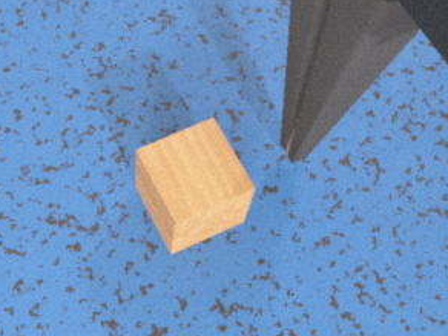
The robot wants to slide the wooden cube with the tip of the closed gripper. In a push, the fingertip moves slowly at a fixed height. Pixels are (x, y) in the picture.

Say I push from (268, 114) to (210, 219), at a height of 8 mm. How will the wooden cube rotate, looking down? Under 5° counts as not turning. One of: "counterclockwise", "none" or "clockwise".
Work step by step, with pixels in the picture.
In the picture, it goes mostly down.
The center of mass is at (191, 187). Projected to the push's height, it's at (190, 194).
The push's line passes right of the center of mass.
Pushing down, right of the center of mass, turns it clockwise.
Answer: clockwise
